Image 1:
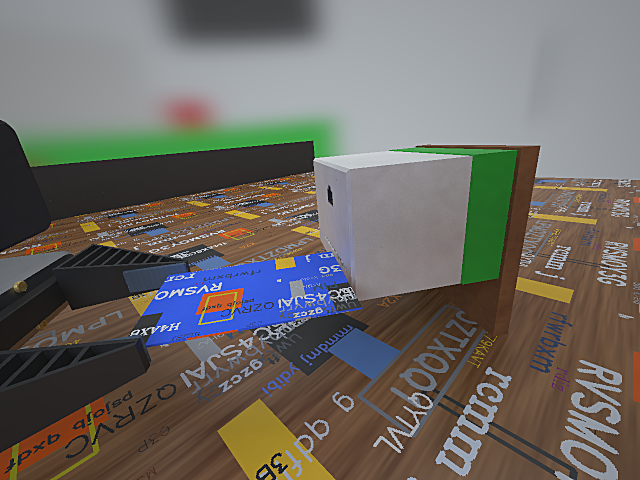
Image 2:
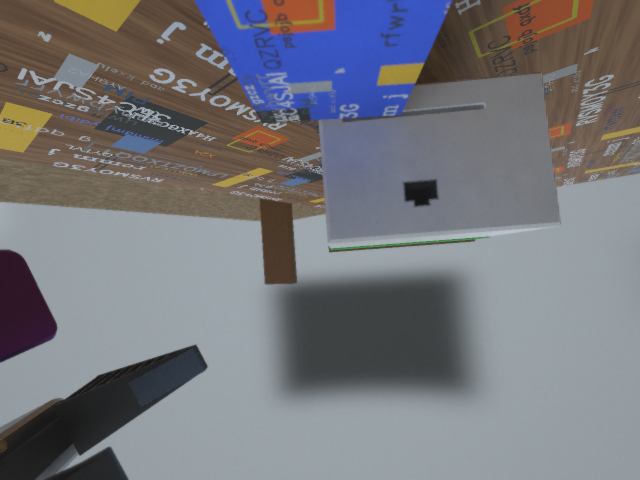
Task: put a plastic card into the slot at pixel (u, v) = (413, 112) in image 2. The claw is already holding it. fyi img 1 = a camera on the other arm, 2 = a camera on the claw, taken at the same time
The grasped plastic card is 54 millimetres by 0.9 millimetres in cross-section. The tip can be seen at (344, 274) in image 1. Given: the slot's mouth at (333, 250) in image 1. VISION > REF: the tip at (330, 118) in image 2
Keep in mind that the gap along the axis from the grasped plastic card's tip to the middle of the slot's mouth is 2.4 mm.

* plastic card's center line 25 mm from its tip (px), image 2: (329, 80)
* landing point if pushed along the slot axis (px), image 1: (349, 273)
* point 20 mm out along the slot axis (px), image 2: (428, 83)
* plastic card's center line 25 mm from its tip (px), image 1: (291, 283)
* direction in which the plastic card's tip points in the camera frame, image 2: [0.05, 0.06, 1.00]

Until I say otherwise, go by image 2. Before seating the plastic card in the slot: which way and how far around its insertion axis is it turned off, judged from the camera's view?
clockwise 2°

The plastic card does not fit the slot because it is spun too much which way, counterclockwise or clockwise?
clockwise
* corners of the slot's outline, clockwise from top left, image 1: (325, 234), (345, 267), (346, 270), (325, 237)
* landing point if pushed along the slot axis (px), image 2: (330, 121)
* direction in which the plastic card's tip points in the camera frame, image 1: [0.98, -0.14, 0.14]

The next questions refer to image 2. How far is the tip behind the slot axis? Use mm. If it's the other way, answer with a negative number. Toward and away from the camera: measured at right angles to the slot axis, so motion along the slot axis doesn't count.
-10.4

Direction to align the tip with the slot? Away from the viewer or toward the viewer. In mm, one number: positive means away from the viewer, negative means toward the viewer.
10.4
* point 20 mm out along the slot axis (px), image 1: (299, 255)

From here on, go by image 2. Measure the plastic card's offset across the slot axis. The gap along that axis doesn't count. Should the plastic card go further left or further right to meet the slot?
right

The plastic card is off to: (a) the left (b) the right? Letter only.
a
